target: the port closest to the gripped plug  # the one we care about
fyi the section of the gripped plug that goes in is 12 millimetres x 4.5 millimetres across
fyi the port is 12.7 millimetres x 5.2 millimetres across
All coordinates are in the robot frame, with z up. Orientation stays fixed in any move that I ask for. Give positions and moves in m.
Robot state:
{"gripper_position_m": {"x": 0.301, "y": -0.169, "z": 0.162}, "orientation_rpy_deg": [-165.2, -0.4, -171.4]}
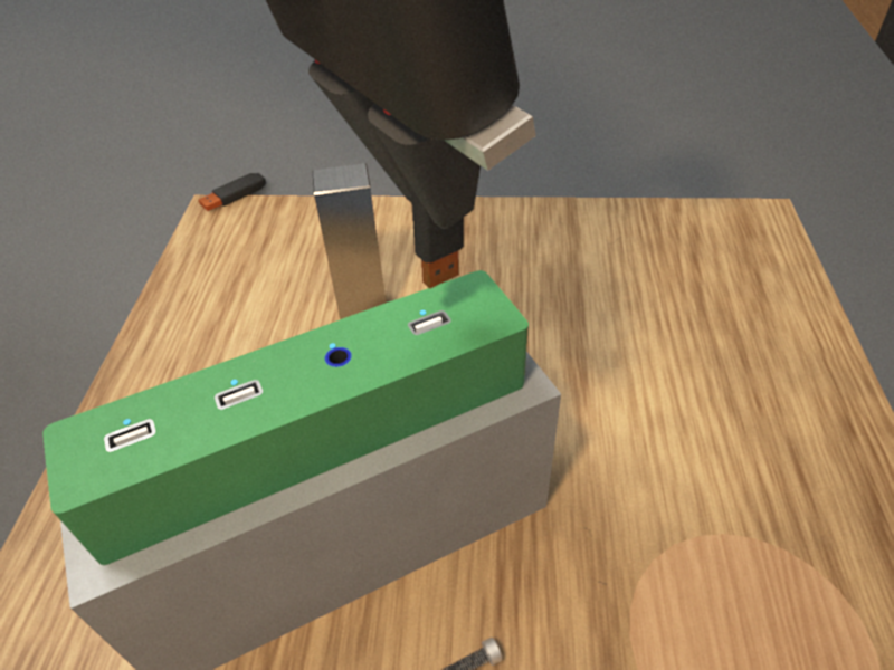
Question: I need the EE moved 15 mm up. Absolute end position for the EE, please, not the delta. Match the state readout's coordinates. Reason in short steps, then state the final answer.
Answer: Now at {"x": 0.301, "y": -0.169, "z": 0.162}
Move by {"x": 0.000, "y": 0.000, "z": 0.015}
x: 0.301 + 0.000 = 0.301
y: -0.169 + 0.000 = -0.169
z: 0.162 + 0.015 = 0.177
=> {"x": 0.301, "y": -0.169, "z": 0.177}
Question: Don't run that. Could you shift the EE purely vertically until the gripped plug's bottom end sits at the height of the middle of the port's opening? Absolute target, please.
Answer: {"x": 0.301, "y": -0.169, "z": 0.144}
